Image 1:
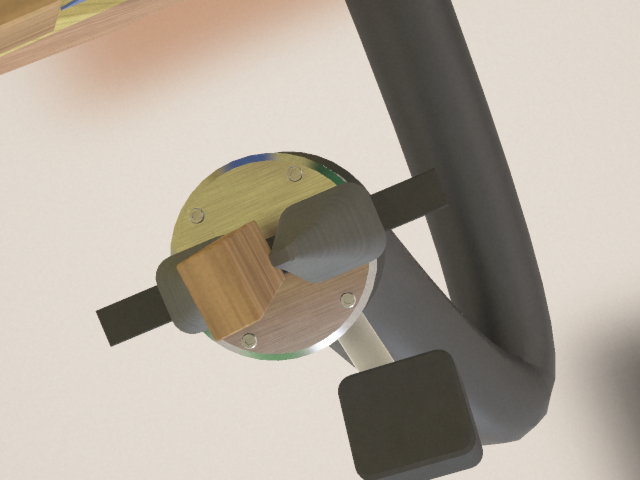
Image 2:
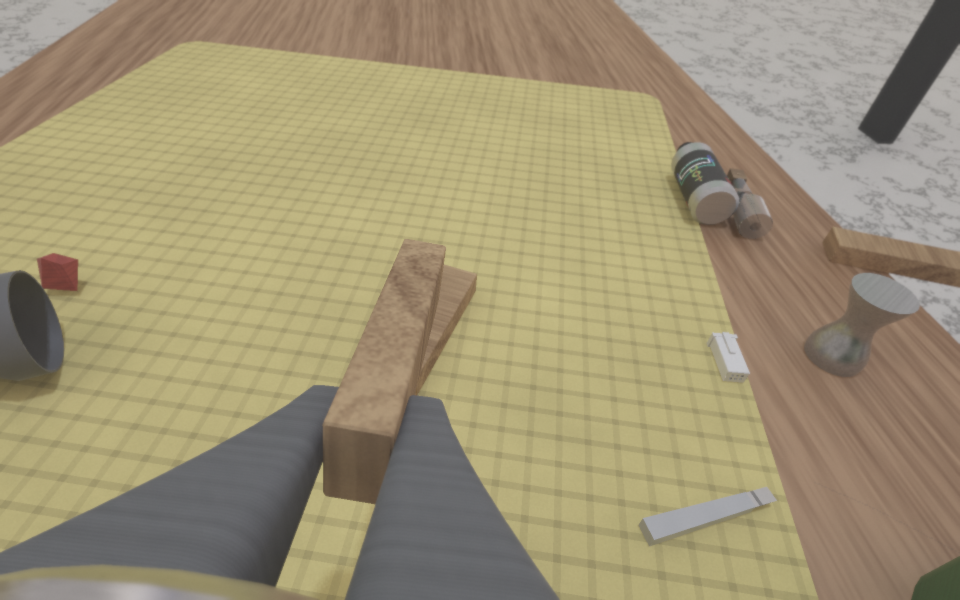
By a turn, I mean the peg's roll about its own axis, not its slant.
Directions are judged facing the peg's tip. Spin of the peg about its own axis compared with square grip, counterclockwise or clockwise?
counterclockwise
